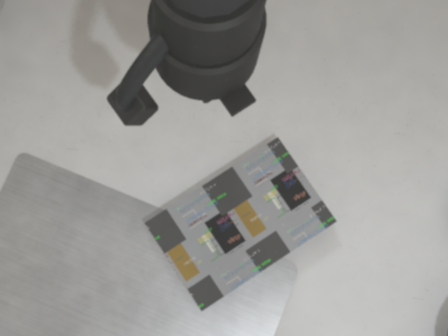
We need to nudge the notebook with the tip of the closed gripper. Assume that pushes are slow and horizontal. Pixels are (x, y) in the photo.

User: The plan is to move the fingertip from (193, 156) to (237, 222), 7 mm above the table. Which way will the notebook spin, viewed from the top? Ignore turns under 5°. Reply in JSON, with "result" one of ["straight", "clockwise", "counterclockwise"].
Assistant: {"result": "straight"}
